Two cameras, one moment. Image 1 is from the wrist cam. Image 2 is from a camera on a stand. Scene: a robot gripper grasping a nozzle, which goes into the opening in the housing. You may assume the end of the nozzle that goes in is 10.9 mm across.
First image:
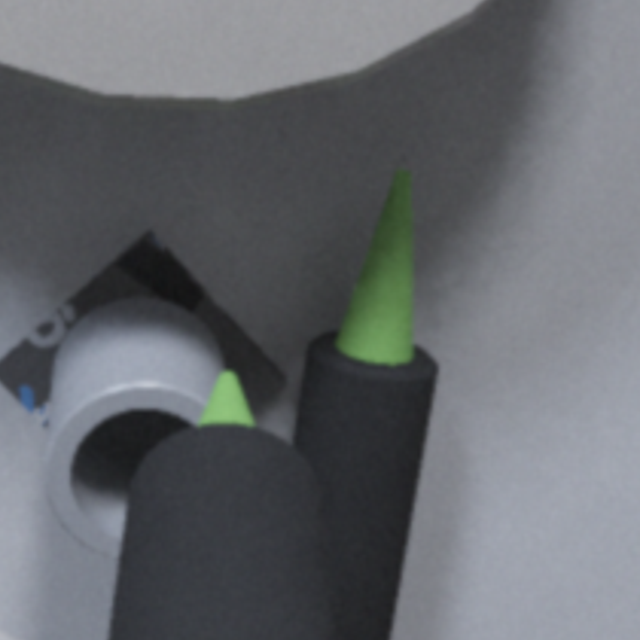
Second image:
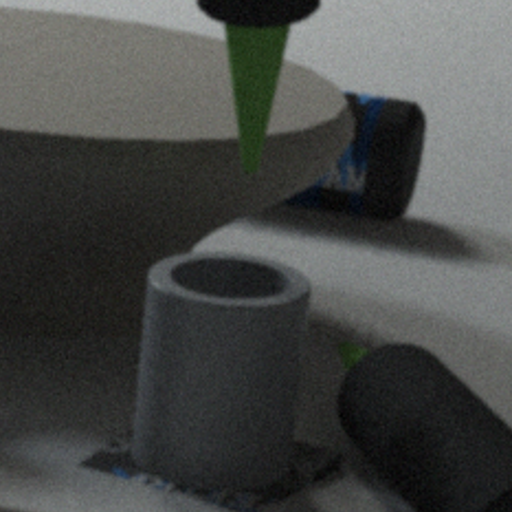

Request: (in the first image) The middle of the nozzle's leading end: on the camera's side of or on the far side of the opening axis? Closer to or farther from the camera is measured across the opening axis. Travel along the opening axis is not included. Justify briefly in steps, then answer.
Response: The first image: tip at (227, 380), opening at (143, 475)
The second image: tip at (250, 170), opening at (230, 278)
Let g be the gap along the axis, d the offset away from the first image's camera, and s the offset to the right in the first image
s ≈ 11.1 mm
In the first image it looks -10.0 mm out along the axis: 0.46 g + 0.88 d - 0.06 s = -10.0
In the second image it looks 16.8 mm out along the axis: 0.94 g - 0.29 d + 0.17 s = 16.8
Solving: g = 10.8 mm, d = -16.3 mm
Answer: camera's side
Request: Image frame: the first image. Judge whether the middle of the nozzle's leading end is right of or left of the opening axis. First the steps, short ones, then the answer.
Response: Tip at (227, 380), opening at (143, 475)
Gap along the axis ≈ 10.9 mm
Pushed straight in, it lands at (220, 344)
Its miss has a component of 90.5 px right
Scale that way ≈ 8.17 px/mm
Offset = 90.5 / 8.17 = 11.1 mm
Answer: right
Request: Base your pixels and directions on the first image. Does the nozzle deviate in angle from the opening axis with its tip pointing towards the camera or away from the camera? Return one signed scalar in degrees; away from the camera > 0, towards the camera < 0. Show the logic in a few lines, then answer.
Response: If it were straight, the nozzle would be seen about 24° from end-on
It's seen about 27° from end-on
Its tail end leans 27 - 24 = 3° away from the camera, so its tip points towards the camera
Answer: -3
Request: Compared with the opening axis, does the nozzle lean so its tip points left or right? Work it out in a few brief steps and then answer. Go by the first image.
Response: Tip at (227, 380)
30 mm back along its center line: (224, 526)
If it were straight, that would be at (252, 512)
The difference has a component of 29.5 px left
At about 10.67 px/mm, that's 29.5 / 10.67 = 2.8 mm
Its tail end leans asin(2.8 / 30) = 5° that way, so its tip points right
Answer: right
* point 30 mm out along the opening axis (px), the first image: (150, 611)
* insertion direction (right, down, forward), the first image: [-0.08, -0.29, 0.96]
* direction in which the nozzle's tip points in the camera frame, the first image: [0.01, -0.33, 0.94]
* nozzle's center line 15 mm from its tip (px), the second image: (254, 78)
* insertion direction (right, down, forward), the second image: [-0.03, 0.89, 0.46]
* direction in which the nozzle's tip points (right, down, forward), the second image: [0.04, 0.85, 0.52]
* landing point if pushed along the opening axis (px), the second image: (243, 237)
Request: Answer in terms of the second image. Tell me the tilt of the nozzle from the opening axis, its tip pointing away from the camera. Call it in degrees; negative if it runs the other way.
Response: +5
